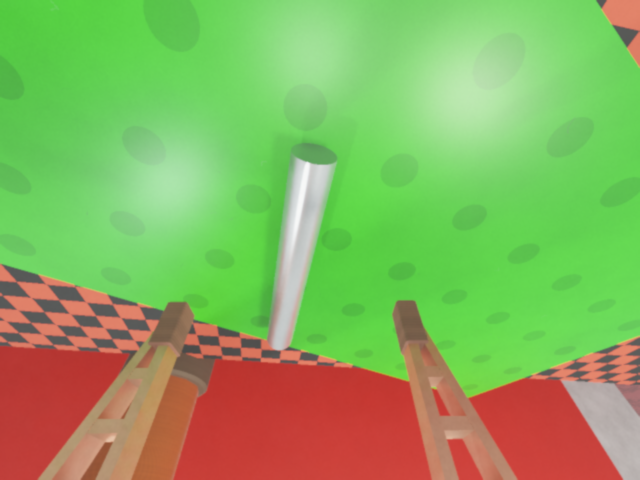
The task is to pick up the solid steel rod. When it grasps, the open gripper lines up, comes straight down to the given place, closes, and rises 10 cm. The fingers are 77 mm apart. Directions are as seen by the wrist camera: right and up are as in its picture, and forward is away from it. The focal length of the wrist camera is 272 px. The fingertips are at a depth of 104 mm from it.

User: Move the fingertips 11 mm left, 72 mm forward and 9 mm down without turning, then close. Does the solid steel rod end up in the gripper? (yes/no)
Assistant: no
